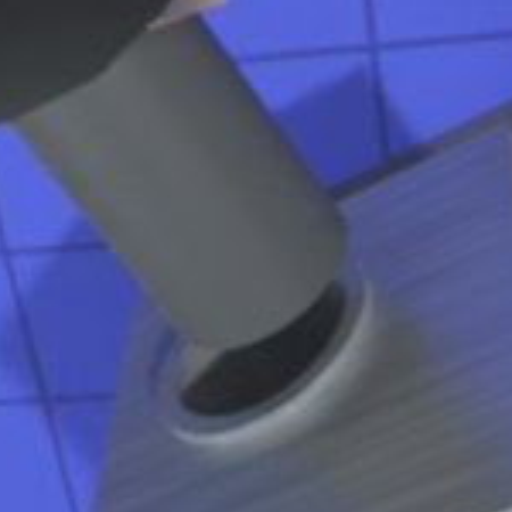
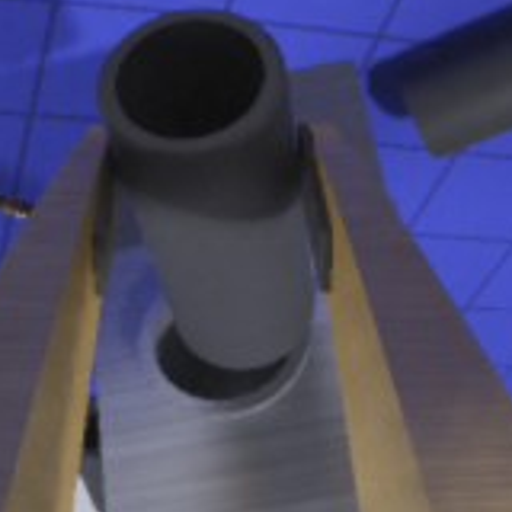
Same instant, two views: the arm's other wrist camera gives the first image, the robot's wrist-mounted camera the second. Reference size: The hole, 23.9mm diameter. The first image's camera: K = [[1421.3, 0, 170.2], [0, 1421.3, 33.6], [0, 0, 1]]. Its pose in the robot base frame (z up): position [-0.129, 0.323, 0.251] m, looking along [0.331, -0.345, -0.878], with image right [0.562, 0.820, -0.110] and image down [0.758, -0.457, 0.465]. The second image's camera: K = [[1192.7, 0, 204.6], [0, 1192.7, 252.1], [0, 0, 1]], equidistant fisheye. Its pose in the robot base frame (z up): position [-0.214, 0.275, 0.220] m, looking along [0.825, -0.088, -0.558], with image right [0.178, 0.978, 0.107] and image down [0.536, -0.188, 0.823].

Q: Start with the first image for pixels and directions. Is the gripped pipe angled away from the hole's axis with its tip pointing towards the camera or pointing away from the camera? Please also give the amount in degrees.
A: Away, 4°
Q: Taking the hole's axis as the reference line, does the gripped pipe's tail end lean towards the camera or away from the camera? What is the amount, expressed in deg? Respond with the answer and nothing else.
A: Towards, 4°
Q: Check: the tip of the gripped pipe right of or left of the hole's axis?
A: Right
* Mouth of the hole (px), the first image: (258, 337)
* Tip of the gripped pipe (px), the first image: (259, 270)
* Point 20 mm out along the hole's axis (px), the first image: (162, 215)
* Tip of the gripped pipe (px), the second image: (243, 303)
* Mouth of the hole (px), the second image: (223, 336)
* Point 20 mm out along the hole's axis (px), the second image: (201, 274)
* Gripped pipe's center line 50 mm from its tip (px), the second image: (201, 125)
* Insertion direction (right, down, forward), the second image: [0.18, 0.54, 0.83]
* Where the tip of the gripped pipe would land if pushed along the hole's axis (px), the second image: (250, 325)
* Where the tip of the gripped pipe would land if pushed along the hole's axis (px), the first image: (293, 315)
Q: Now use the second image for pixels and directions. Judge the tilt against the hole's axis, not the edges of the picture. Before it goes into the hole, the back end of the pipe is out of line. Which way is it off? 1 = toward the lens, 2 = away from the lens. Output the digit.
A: 1
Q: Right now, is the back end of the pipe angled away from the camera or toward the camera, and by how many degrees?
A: Toward the camera, 4 degrees
